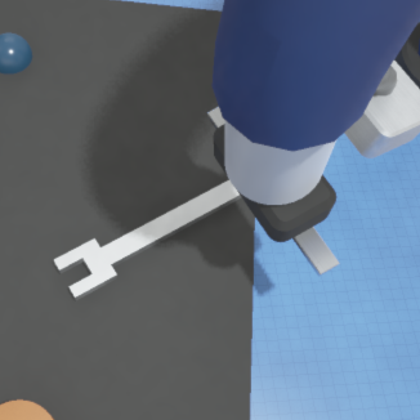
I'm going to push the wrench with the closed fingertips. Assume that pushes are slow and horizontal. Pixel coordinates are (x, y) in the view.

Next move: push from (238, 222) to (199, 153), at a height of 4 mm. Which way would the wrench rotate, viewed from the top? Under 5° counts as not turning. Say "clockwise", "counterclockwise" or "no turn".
counterclockwise
